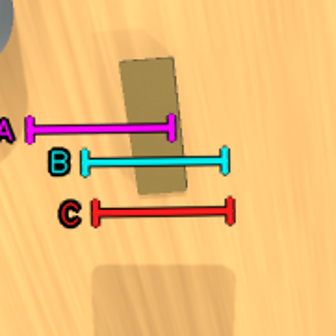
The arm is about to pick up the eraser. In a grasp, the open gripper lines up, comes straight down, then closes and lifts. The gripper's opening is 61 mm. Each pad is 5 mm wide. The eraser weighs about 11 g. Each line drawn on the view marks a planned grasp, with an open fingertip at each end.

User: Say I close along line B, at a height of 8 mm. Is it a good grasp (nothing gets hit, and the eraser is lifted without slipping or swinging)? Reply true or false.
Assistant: true
